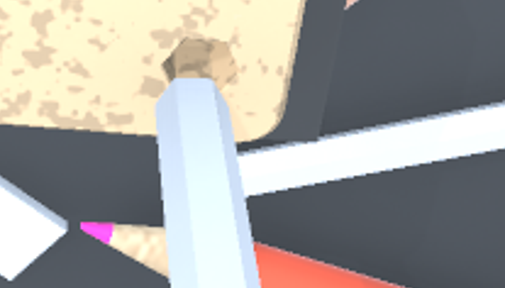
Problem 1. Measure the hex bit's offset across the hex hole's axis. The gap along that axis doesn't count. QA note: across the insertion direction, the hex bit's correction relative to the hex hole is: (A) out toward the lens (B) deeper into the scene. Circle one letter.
A
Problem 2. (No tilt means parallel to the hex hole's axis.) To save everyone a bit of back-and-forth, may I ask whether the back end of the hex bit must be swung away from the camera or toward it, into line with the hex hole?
Away
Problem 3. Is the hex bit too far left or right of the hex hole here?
left
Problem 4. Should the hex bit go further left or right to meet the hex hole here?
right
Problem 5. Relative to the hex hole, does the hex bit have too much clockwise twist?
No.
